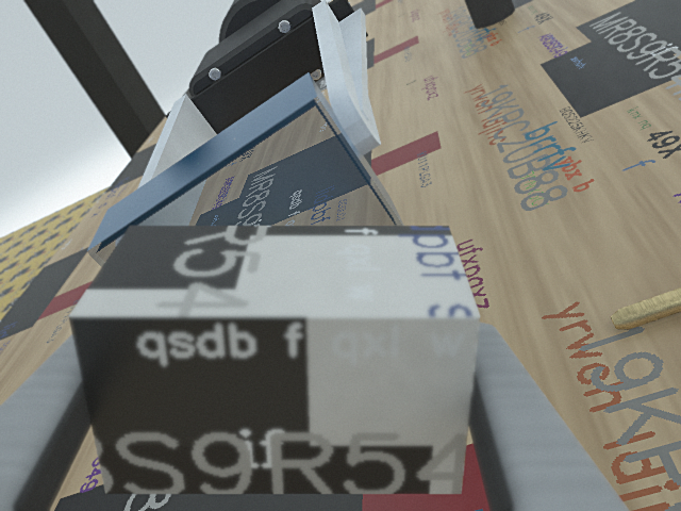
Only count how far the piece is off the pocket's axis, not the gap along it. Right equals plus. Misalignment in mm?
7.5 mm

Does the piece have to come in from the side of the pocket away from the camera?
No

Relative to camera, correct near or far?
Far

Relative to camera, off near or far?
Near

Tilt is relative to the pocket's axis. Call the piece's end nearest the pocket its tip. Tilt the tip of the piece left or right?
Left

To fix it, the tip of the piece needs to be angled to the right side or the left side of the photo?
It needs to be angled to the left side.

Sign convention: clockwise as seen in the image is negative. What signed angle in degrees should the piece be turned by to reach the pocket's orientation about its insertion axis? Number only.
33

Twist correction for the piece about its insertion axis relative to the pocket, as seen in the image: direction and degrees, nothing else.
counterclockwise 33°
